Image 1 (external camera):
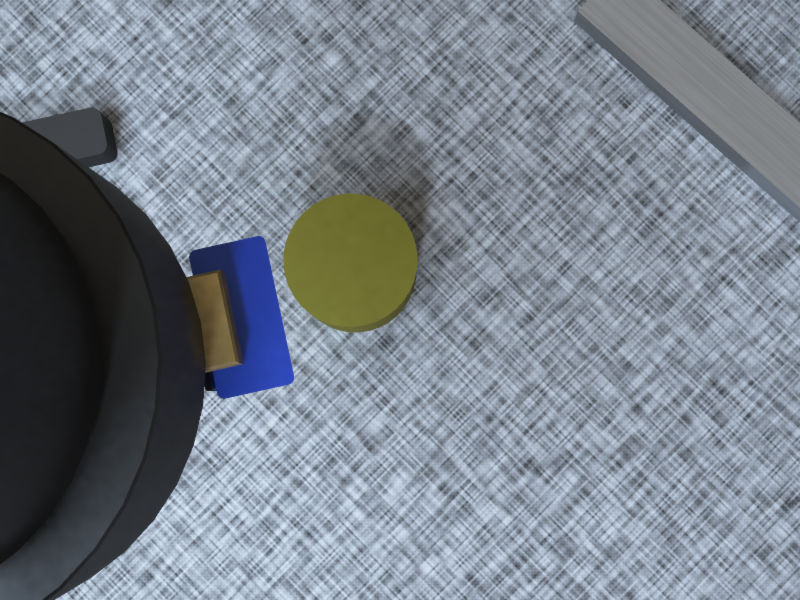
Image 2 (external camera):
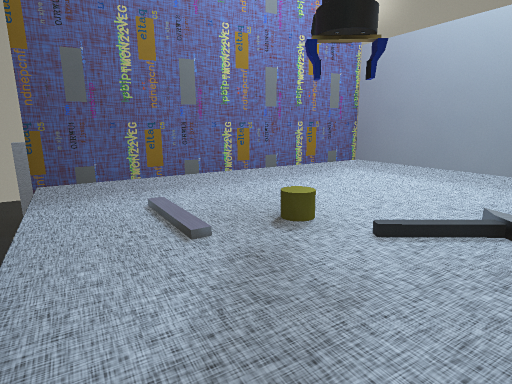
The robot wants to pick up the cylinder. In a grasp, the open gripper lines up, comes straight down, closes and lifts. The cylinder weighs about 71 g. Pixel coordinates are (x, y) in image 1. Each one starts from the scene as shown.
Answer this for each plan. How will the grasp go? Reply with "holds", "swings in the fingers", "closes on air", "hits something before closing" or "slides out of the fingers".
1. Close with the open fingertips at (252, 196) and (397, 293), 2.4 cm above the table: hits something before closing
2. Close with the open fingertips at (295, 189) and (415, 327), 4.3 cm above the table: closes on air
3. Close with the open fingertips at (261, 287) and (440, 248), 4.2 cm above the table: closes on air
